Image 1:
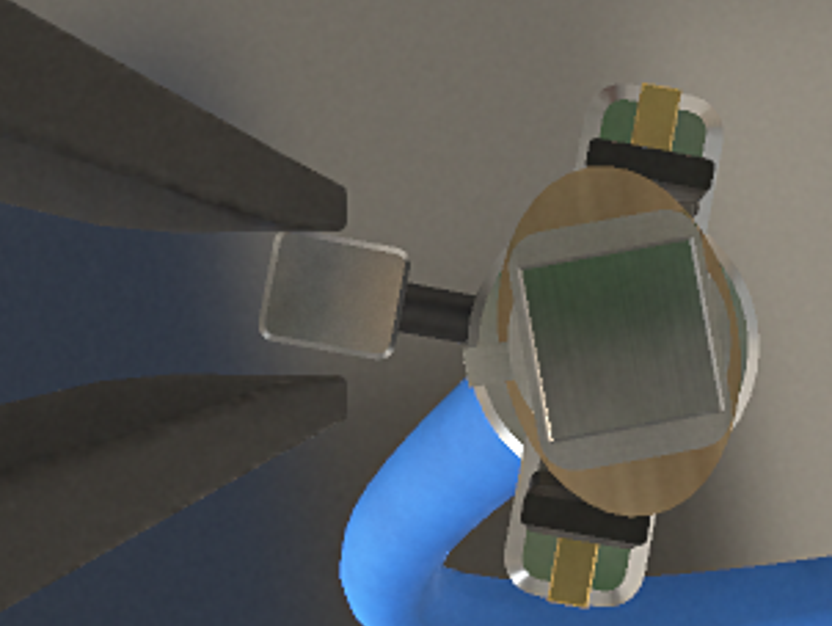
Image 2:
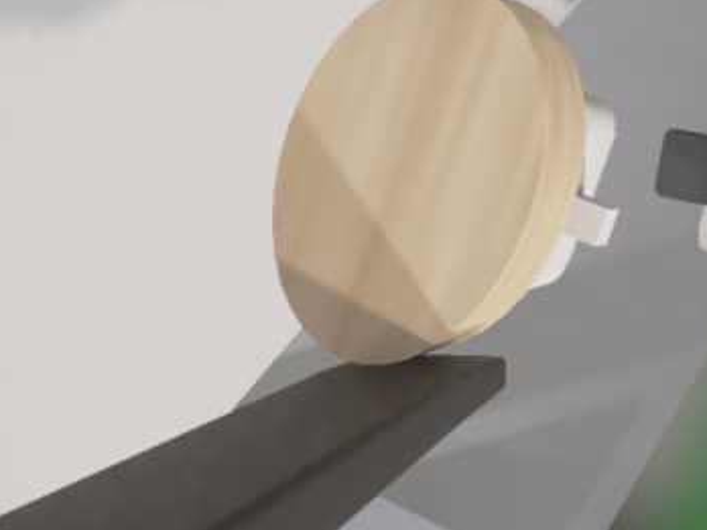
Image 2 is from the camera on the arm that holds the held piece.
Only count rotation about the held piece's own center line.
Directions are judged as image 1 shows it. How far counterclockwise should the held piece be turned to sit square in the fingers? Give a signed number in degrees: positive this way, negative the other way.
-21
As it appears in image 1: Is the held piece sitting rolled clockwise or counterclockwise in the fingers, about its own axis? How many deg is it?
counterclockwise, 21°
